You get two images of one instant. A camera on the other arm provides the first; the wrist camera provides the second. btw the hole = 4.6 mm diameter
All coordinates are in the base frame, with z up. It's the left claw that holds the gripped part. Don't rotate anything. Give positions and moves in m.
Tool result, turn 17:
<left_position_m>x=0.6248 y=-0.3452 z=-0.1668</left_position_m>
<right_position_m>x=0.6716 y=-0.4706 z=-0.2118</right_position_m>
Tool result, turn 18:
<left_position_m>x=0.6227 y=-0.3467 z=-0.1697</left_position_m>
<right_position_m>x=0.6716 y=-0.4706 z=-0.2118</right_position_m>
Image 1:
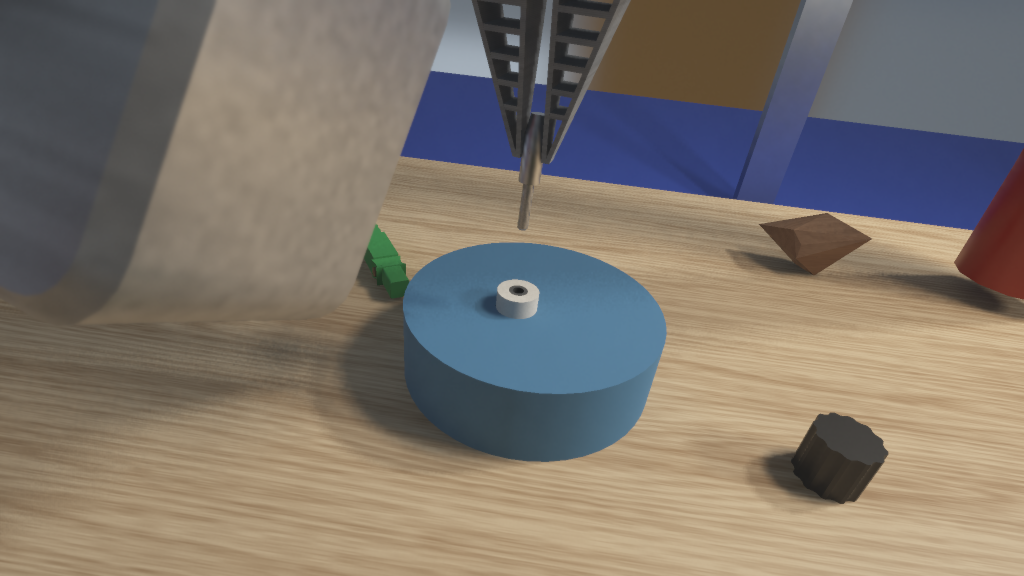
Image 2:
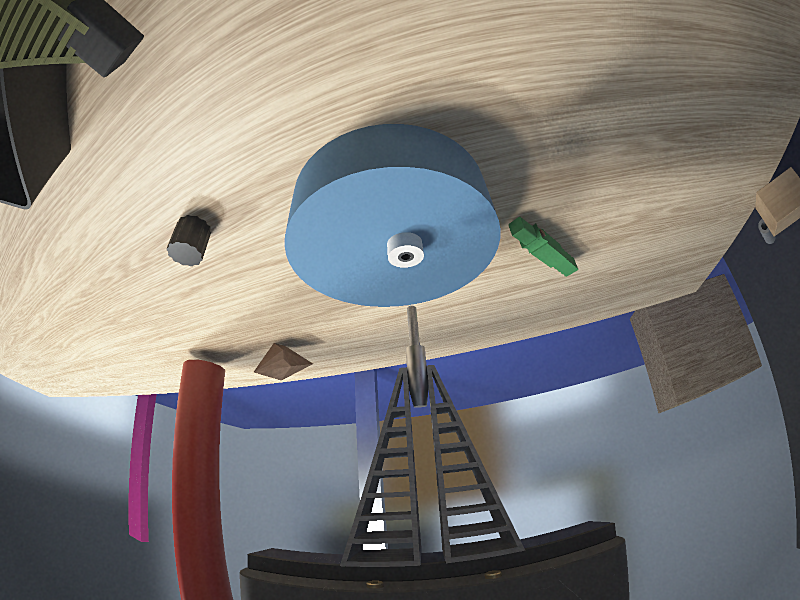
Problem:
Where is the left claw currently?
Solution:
x=0.6227 y=-0.3467 z=-0.1697
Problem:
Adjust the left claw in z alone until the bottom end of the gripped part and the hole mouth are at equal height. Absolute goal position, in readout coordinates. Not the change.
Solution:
x=0.6227 y=-0.3467 z=-0.1989
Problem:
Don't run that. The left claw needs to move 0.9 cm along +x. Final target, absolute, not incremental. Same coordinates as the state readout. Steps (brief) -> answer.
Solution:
Now at x=0.6227 y=-0.3467 z=-0.1697
Move by x=0.0090 y=0.0000 z=0.0000
x: 0.6227 + 0.0090 = 0.6317
y: -0.3467 + 0.0000 = -0.3467
z: -0.1697 + 0.0000 = -0.1697
So: x=0.6317 y=-0.3467 z=-0.1697
